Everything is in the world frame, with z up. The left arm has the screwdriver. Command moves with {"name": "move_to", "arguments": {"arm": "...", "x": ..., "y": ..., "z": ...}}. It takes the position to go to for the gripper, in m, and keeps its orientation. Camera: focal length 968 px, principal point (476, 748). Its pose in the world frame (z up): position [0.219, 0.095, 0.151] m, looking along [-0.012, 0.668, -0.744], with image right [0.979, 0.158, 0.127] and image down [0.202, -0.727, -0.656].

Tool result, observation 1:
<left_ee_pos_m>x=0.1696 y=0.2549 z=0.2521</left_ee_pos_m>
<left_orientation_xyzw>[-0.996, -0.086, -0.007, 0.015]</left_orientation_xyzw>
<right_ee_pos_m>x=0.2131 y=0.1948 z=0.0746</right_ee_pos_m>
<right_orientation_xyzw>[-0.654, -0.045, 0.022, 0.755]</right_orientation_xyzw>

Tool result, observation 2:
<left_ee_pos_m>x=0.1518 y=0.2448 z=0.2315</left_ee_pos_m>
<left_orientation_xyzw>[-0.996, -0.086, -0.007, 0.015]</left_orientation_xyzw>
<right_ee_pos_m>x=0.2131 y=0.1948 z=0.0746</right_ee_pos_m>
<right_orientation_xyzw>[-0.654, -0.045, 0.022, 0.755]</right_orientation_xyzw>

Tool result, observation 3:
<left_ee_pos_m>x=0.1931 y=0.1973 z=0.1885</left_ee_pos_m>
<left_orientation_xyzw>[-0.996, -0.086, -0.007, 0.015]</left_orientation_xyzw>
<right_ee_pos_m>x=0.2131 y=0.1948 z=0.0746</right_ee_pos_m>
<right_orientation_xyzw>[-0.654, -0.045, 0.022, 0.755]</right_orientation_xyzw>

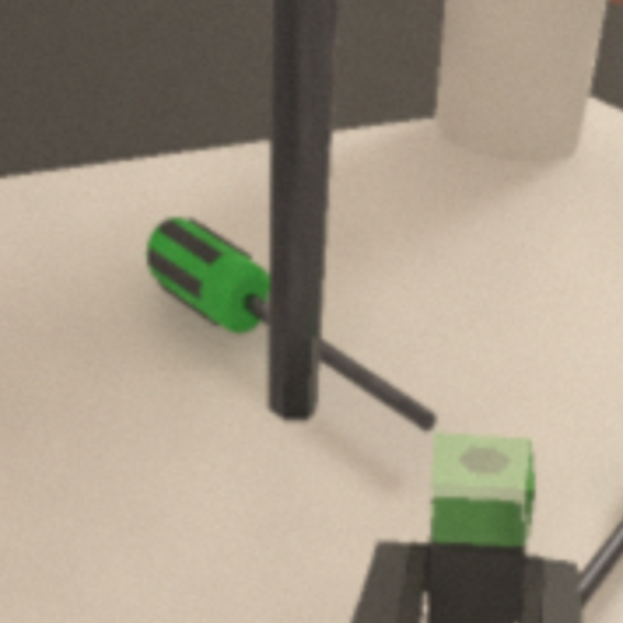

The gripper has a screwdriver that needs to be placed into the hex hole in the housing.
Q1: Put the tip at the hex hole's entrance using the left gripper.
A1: {"name": "move_to", "arguments": {"arm": "left", "x": 0.2160, "y": 0.1977, "z": 0.1870}}
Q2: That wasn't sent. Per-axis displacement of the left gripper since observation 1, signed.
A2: x=0.0235 y=-0.0576 z=-0.0636
